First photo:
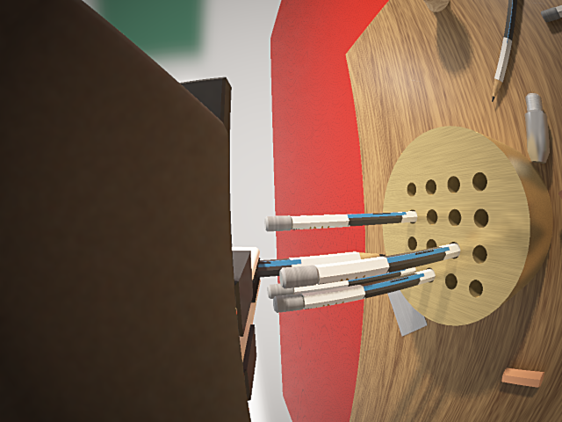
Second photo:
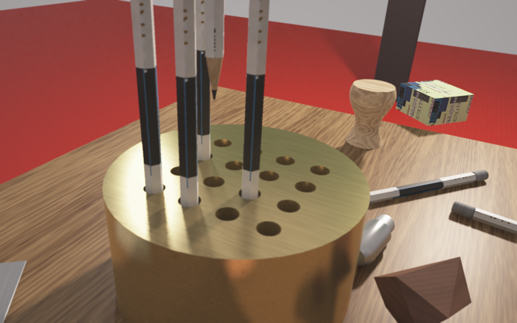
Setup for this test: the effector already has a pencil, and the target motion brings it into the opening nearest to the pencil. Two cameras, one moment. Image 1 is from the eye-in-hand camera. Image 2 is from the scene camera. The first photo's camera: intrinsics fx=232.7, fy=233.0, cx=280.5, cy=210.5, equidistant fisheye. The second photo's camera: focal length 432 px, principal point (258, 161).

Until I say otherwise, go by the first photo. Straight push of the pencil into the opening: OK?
Yes. It's lined up and straight, so push it straight in.
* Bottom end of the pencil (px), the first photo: (385, 255)
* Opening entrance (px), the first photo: (431, 246)
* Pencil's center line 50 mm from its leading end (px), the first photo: (301, 265)
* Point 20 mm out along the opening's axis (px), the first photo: (410, 250)
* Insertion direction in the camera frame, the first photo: [0.98, -0.03, 0.21]
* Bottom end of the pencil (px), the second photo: (214, 99)
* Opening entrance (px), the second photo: (213, 181)
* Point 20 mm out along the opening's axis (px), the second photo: (214, 143)
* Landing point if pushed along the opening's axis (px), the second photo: (213, 182)
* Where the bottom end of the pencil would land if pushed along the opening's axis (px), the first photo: (431, 247)
